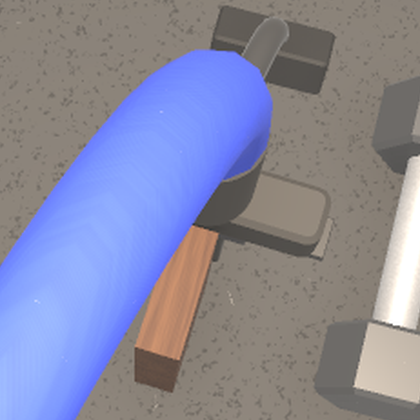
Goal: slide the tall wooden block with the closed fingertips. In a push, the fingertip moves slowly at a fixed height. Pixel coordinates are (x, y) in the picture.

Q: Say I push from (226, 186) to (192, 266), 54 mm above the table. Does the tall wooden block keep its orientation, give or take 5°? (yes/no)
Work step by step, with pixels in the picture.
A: In the picture, it goes mostly down.
The center of mass is at (173, 312).
The push's line passes through the center of mass.
Pushing down, through the center of mass, slides it with almost no turn.
Answer: yes
